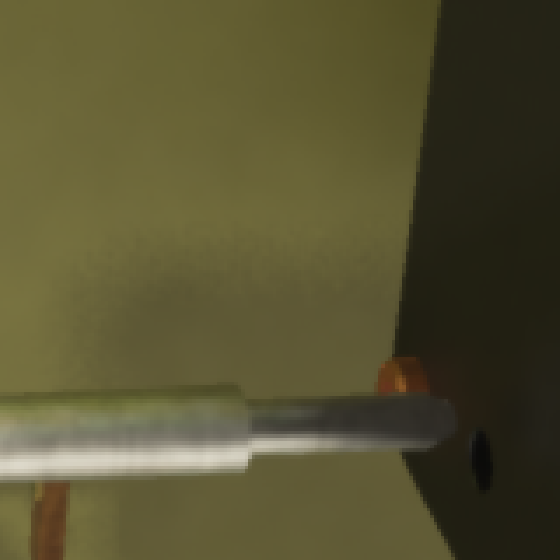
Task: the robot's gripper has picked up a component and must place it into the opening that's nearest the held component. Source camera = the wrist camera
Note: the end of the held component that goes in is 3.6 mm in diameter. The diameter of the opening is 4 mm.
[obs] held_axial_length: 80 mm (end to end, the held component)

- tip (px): (450, 419)
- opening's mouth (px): (480, 461)
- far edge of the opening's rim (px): (469, 461)
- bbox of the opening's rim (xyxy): [469, 429, 491, 492]
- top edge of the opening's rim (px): (478, 429)
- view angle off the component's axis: 70°
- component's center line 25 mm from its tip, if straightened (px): (33, 432)
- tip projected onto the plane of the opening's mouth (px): (487, 417)

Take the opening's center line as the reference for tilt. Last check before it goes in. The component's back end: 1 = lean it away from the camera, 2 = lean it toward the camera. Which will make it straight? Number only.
1

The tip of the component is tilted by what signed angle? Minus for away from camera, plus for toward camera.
-2°

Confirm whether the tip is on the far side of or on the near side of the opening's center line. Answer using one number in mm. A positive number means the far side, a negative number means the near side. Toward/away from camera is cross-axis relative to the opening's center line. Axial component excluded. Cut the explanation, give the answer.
-2

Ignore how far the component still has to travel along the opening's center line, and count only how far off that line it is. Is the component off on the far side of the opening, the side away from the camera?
No
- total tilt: 2°
